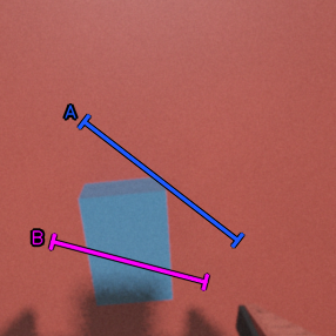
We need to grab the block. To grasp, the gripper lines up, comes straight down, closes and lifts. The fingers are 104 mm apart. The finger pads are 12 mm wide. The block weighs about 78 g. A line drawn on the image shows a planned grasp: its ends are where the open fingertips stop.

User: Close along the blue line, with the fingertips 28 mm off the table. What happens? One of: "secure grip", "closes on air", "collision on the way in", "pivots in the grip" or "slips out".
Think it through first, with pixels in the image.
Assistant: Open fingertips: [84, 121] and [237, 240]
Way in: clear.
Between the pads: nothing. They close 2 mm short of it.
Answer: closes on air
